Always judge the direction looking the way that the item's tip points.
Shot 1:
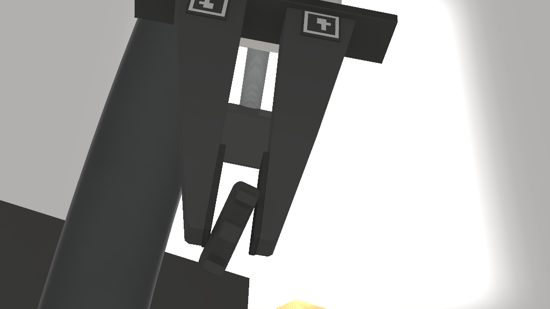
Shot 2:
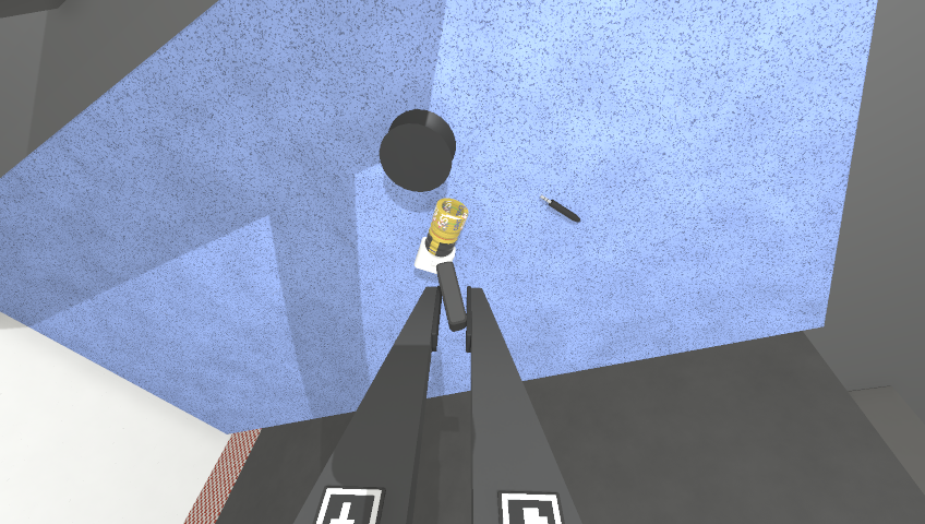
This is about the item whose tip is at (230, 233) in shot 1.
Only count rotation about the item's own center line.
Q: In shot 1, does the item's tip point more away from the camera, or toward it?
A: Toward
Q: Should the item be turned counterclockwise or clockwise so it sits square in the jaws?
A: Clockwise
